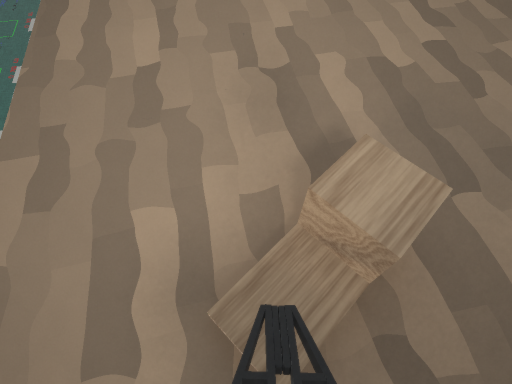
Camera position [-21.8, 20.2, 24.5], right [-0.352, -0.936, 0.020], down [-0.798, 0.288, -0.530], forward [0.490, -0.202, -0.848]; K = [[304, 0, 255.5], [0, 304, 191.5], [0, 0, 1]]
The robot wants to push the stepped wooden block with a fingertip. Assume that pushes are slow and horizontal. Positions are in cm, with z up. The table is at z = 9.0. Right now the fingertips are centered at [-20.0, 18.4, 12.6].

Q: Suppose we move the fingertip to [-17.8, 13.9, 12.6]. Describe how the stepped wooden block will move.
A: It slides along with almost no turn.

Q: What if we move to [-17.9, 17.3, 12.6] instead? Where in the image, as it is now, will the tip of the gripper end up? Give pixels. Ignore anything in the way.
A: [283, 250]

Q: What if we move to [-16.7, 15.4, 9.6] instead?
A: [301, 238]

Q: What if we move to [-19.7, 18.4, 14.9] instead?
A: [280, 284]

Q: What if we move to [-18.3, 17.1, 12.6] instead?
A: [293, 257]

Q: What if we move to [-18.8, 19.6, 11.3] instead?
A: [238, 297]
